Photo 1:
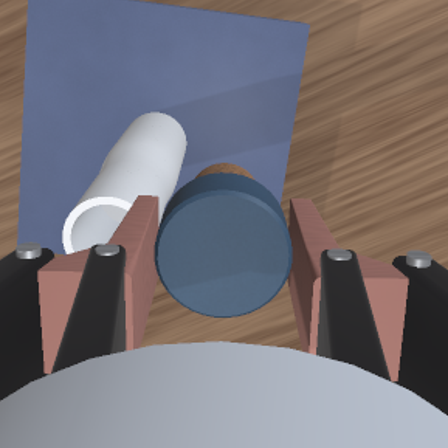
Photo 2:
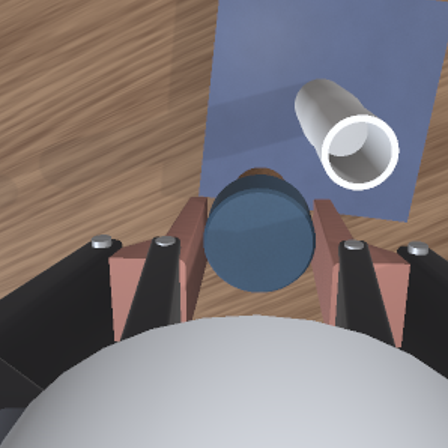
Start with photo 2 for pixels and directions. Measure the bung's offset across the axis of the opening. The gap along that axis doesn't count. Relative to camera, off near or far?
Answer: Far
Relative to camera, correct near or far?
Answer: Near
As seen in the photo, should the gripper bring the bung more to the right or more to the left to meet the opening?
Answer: It should bring it more to the right.
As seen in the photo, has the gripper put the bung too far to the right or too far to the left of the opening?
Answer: It has put it too far to the left.
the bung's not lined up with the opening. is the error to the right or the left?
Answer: to the left
